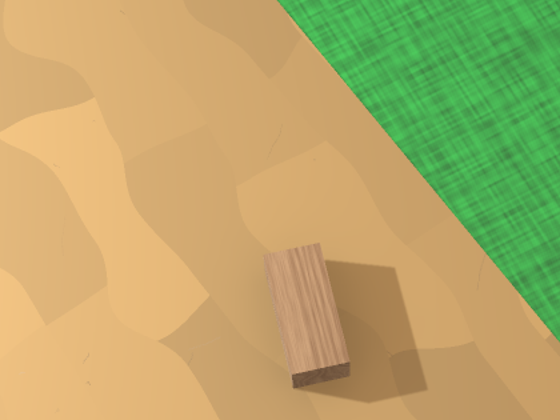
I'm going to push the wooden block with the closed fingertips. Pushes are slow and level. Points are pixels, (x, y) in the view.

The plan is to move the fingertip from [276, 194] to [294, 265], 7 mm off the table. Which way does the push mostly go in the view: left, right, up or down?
down

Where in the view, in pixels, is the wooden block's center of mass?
[306, 315]

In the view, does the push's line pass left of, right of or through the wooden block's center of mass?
Through it

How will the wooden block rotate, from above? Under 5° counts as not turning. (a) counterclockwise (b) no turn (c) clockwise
b
